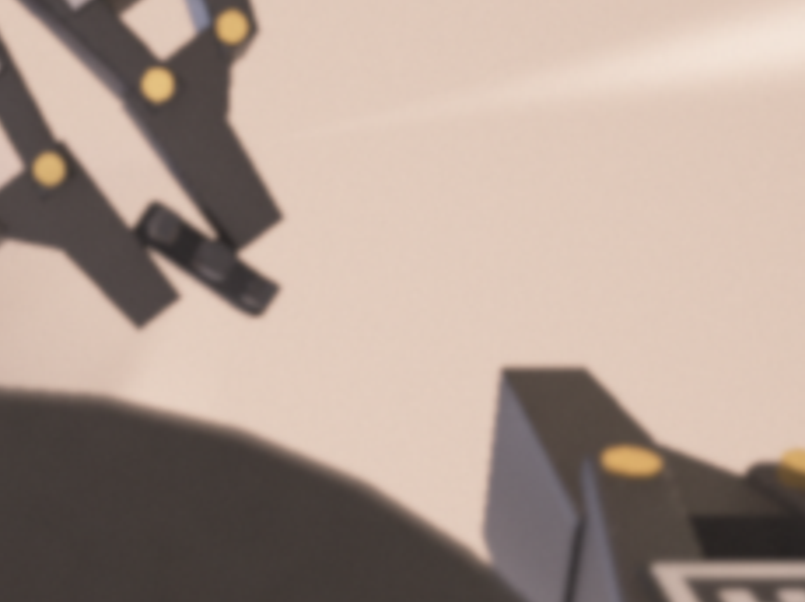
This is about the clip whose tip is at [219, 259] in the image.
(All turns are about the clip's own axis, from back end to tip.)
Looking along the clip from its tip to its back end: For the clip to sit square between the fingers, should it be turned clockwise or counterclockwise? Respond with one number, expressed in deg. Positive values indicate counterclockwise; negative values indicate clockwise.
-18.1

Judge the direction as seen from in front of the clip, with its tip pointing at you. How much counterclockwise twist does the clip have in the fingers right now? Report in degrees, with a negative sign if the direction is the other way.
+18.1
